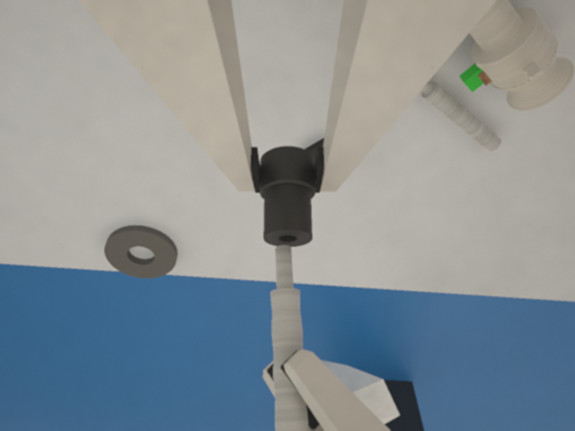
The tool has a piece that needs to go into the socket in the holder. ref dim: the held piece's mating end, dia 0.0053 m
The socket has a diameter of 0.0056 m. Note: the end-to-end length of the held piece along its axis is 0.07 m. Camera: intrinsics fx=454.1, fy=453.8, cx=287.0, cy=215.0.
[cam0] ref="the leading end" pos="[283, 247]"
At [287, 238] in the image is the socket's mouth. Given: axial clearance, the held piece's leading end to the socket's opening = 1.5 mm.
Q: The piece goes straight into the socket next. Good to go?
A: Not yet. Swing the piece's back end 2° left, pivoting on its leading end. Shift the piece 1.5 mm right and 4.2 mm closer to the camera. Then guide it straight in.
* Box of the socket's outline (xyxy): [279, 235, 296, 241]
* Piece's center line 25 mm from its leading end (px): [286, 325]
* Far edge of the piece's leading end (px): [283, 250]
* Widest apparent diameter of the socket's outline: 18 px
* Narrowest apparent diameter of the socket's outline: 6 px
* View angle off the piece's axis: 70°
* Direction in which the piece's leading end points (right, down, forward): [-0.05, -0.92, 0.40]
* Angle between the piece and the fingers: 39°
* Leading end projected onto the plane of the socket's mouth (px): [283, 243]
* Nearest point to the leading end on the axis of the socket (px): [288, 243]
